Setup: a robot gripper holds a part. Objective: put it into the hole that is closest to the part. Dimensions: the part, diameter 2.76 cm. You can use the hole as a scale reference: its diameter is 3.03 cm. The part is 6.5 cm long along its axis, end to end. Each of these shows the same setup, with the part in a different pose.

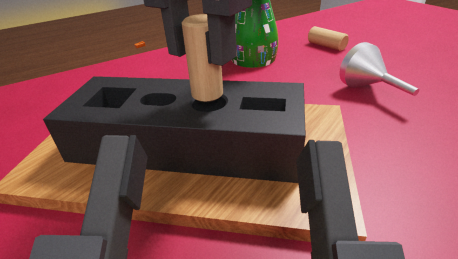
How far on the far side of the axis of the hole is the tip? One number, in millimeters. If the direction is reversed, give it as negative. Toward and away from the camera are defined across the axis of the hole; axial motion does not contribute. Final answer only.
-0.7
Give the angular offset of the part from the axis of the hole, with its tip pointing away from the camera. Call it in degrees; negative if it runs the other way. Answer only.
0
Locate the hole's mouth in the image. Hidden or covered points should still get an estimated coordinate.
x=208, y=101

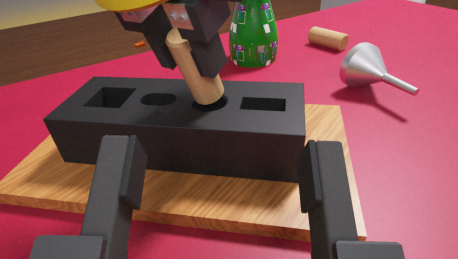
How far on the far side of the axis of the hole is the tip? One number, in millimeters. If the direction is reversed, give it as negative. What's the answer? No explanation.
2.3
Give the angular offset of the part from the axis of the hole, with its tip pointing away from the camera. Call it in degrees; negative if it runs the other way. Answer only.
15
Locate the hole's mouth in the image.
x=208, y=101

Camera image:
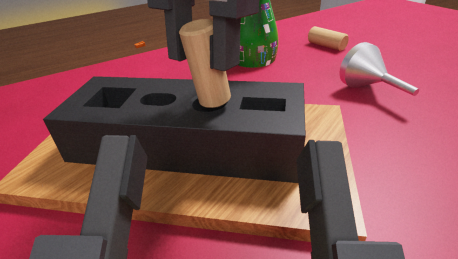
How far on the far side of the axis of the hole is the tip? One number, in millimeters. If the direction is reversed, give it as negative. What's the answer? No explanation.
-8.8
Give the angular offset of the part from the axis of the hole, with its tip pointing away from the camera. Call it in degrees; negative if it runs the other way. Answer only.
2
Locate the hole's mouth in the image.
x=208, y=101

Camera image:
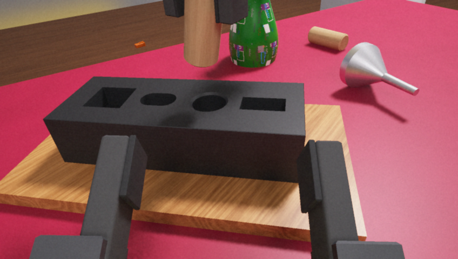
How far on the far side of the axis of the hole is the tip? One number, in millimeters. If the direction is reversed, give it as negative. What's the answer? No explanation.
-3.0
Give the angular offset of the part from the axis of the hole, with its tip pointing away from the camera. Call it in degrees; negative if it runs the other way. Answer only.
13
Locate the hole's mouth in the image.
x=208, y=101
